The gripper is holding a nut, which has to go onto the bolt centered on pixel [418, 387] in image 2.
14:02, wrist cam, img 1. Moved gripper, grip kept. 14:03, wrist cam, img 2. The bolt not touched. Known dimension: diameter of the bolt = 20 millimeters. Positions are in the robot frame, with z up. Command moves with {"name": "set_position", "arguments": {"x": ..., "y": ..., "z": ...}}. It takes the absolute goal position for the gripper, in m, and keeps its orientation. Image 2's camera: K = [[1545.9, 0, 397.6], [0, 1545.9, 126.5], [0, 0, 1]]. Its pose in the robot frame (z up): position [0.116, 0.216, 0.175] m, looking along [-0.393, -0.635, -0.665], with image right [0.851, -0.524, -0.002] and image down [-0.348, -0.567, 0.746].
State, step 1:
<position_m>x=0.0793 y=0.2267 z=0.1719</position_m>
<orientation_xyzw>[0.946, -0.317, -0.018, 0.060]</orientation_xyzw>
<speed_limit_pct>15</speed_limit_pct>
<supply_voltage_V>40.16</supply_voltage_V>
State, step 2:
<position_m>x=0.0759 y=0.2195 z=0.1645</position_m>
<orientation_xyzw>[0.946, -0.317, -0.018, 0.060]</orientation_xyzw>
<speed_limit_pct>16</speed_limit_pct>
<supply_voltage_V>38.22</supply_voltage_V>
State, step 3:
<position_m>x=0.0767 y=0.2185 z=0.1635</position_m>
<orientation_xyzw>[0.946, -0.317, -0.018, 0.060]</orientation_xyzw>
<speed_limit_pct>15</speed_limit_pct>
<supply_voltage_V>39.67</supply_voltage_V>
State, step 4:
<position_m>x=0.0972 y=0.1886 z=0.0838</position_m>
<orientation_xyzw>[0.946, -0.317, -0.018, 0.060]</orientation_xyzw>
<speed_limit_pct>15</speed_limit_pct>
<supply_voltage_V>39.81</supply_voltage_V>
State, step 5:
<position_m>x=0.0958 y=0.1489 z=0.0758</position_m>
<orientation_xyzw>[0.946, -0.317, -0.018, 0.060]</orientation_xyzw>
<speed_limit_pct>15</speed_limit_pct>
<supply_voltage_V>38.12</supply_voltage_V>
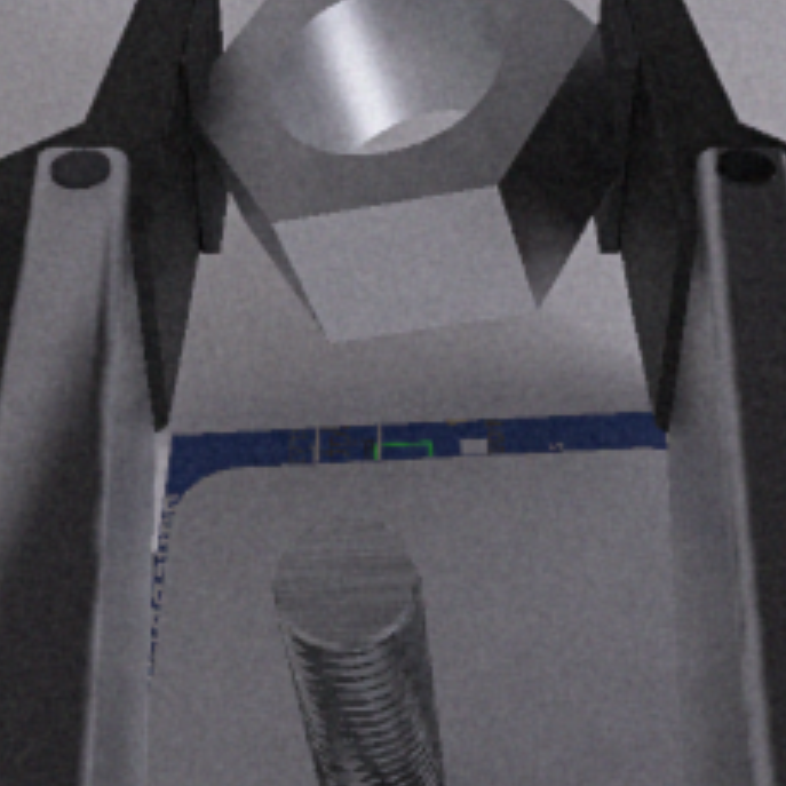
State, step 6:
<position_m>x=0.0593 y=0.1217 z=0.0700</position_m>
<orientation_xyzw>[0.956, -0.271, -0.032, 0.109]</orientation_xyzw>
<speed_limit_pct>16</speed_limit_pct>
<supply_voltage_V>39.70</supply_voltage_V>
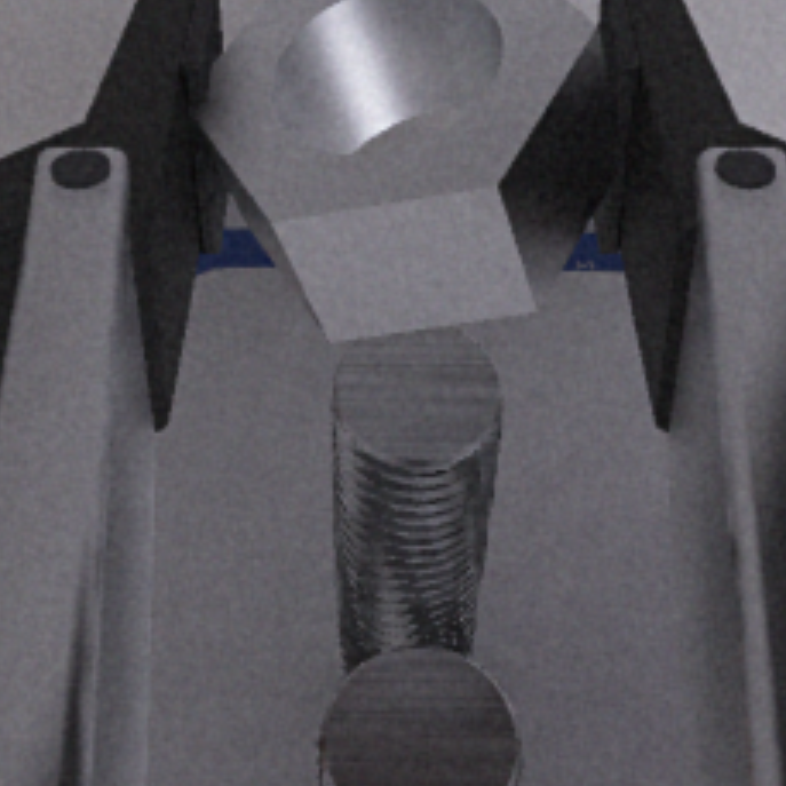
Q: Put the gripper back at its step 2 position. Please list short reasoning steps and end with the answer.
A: Now at x=0.0593 y=0.1217 z=0.0700
Move by x=0.0166 y=0.0978 z=0.0945
x: 0.0593 + 0.0166 = 0.0759
y: 0.1217 + 0.0978 = 0.2195
z: 0.0700 + 0.0945 = 0.1645
Final answer: {"name": "set_position", "arguments": {"x": 0.0759, "y": 0.2195, "z": 0.1645}}
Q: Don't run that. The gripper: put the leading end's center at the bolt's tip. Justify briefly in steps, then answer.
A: Now at x=0.0593 y=0.1217 z=0.0700
Move by x=-0.0195 y=-0.0299 z=-0.0010
x: 0.0593 - 0.0195 = 0.0398
y: 0.1217 - 0.0299 = 0.0918
z: 0.0700 - 0.0010 = 0.0690
Final answer: {"name": "set_position", "arguments": {"x": 0.0398, "y": 0.0918, "z": 0.0690}}
